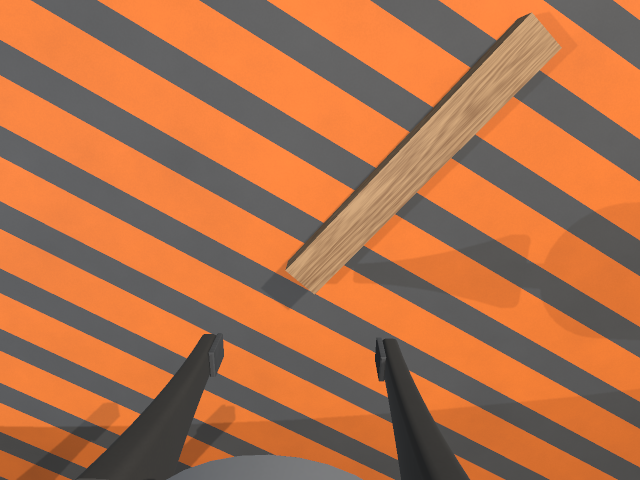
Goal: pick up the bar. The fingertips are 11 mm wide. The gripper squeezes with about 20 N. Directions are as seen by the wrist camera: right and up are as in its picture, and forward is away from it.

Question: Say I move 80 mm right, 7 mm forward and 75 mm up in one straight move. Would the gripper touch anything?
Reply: No
